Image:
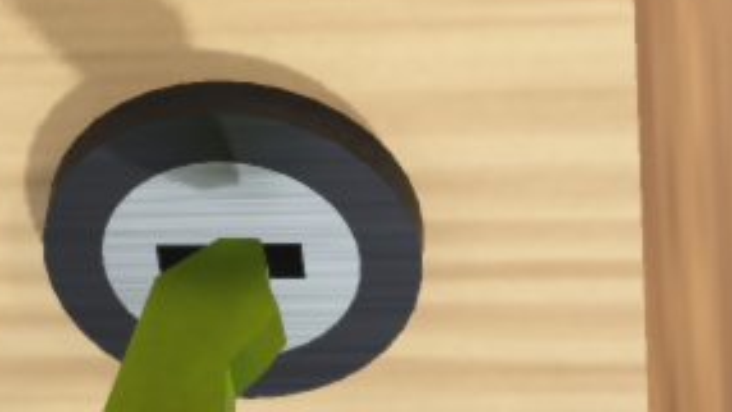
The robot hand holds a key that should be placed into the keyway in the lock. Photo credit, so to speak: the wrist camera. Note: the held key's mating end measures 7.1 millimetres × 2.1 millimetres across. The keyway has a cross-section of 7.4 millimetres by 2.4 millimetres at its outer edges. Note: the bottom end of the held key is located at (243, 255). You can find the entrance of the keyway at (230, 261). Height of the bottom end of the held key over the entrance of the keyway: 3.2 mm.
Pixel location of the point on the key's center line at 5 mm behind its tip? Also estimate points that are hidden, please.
(219, 324)
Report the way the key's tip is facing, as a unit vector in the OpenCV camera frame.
[0.29, -0.47, 0.83]
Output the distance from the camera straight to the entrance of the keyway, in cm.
13.3 cm
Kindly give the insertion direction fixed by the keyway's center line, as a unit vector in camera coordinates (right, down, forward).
[0.13, -0.51, 0.85]
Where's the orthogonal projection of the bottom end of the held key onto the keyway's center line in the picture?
(225, 305)
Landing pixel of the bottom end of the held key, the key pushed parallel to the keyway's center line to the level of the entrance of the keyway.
(248, 211)
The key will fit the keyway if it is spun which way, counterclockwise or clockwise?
clockwise
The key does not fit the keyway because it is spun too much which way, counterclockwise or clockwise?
counterclockwise
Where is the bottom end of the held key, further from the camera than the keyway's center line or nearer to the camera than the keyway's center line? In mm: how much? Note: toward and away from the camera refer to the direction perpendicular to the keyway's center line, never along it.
nearer, 3.5 mm
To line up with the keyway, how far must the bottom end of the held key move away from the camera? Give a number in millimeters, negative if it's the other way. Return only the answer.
3.5
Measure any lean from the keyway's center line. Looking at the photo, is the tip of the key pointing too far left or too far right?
It's pointing too far right.
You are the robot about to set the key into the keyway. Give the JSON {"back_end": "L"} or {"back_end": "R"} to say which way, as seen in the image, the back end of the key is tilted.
{"back_end": "L"}
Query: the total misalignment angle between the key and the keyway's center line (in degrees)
9°
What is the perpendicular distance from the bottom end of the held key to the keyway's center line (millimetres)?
3.5 mm
